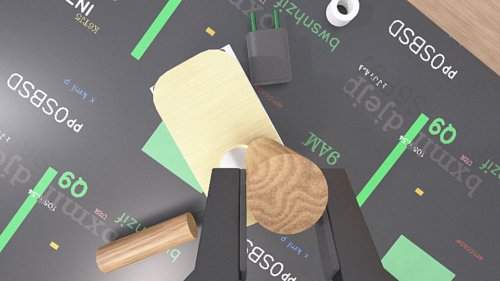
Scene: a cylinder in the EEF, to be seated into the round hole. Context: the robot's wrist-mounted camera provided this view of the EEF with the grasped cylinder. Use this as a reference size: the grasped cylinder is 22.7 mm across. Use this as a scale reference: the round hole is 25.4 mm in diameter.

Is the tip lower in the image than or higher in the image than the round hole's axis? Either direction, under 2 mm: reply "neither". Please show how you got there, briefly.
Tip at (264, 157), round hole at (240, 168)
Gap along the axis ≈ 8.3 mm
Pushed straight in, it lands at (263, 155)
Its miss has a component of 13.1 px up in the image
Scale that way ≈ 1.64 px/mm
Offset = 13.1 / 1.64 = 8.0 mm
=> Higher

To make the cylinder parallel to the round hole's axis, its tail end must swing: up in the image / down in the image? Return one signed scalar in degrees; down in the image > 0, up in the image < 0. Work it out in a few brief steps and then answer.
Tip at (264, 157)
50 mm back along its center line: (274, 173)
If it were straight, that would be at (274, 173)
The difference has a component of 0.0 px down in the image
At about 2.54 px/mm, that's 0.0 / 2.54 = 0.0 mm
Its tail end leans asin(0.0 / 50) = 0° that way
=> 0

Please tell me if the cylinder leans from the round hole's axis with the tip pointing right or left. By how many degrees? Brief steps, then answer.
Tip at (264, 157)
50 mm back along its center line: (274, 173)
If it were straight, that would be at (274, 173)
The difference has a component of 0.0 px left
At about 2.57 px/mm, that's 0.0 / 2.57 = 0.0 mm
Its tail end leans asin(0.0 / 50) = 0° that way
=> 0°

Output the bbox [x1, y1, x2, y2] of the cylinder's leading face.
[244, 137, 283, 176]

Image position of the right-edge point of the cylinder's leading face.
(284, 157)

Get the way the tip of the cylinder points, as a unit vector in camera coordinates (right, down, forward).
[-0.02, -0.07, 1.00]

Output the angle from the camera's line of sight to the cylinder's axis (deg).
9
